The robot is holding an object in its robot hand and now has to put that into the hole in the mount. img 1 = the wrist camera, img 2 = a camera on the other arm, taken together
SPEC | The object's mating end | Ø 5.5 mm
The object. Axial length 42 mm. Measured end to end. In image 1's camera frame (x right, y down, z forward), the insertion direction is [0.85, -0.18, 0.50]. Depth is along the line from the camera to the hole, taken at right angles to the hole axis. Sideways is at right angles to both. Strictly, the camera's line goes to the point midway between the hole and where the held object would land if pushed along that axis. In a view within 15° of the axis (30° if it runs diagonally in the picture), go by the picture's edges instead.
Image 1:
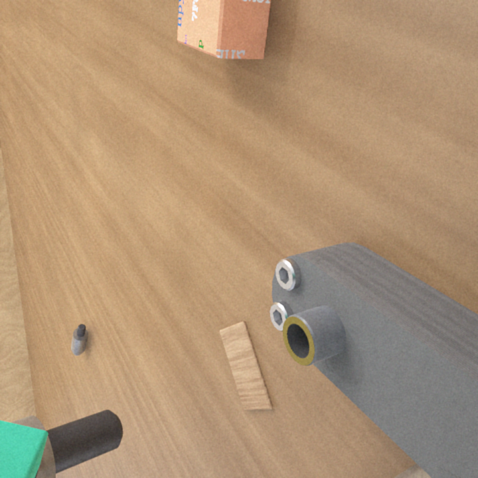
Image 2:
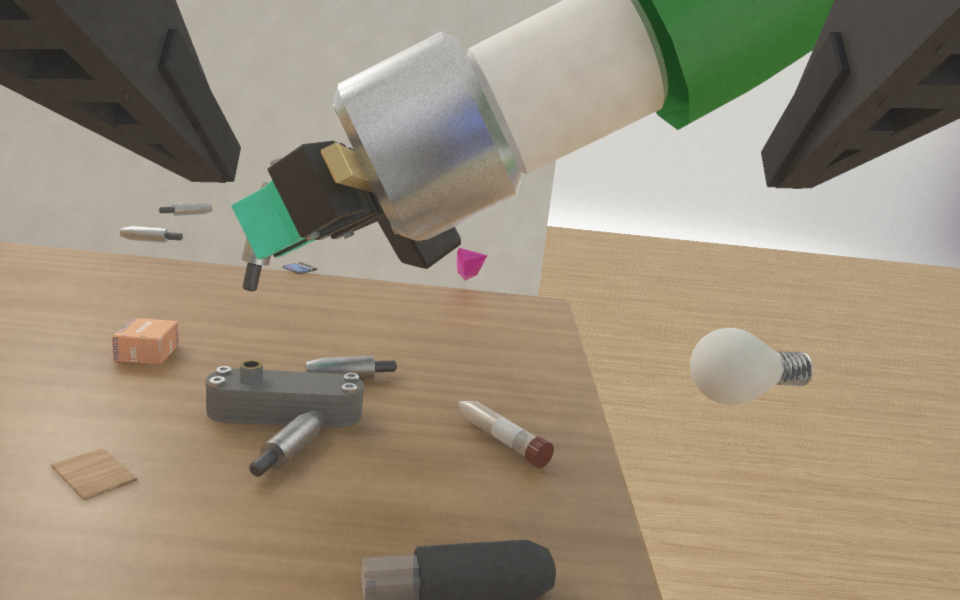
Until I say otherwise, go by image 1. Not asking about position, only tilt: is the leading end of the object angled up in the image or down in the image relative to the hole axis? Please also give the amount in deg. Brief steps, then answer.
Leading end at [116, 427]
10 mm back along its center line: [46, 453]
If it were straight, that would be at [42, 455]
The difference has a component of 0.7 px up in the image
At about 8.0 px/mm, that's 0.7 / 8.0 = 0.1 mm
Its rear end leans asin(0.1 / 10) = 1° that way, so its leading end points down in the image
So: down, 1°
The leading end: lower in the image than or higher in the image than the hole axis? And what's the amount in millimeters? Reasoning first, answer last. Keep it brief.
Leading end at [116, 427], hole at [298, 340]
Gap along the axis ≈ 32.7 mm
Pushed straight in, it lands at [295, 358]
Its miss has a component of 15.2 px down in the image
Scale that way ≈ 5.87 px/mm
Offset = 15.2 / 5.87 = 2.6 mm
So: lower, 2.6 mm
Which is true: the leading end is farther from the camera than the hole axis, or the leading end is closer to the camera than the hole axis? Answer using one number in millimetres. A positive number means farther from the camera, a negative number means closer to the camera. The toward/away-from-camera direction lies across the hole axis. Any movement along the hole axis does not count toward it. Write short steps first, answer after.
Image 1: leading end at [116, 427], hole at [298, 340]
Image 2: leading end at [249, 290], hole at [251, 364]
Let g be the gap along the axis, d the offset away from image 1's camera, and s the offset downward in image 1
s ≈ 2.6 mm
In image 1 it looks 28.8 mm out along the axis: 0.83 g + 0.55 d - 0.01 s = 28.8
In image 2 it looks 28.2 mm out along the axis: 0.91 g - 0.25 d - 0.33 s = 28.2
Solving: g = 32.8 mm, d = 3.0 mm
So: 3.0
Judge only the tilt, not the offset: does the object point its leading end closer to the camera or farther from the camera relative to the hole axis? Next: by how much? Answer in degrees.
farther, 15°
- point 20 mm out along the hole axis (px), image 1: [195, 377]
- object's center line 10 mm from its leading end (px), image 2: [254, 264]
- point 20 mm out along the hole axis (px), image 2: [251, 317]
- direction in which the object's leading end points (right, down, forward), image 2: [-0.24, 0.97, 0.10]
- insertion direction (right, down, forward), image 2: [-0.10, 0.95, 0.31]
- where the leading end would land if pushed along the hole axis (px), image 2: [249, 368]
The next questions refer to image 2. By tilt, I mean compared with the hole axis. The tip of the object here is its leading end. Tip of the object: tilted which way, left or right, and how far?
11° to the left
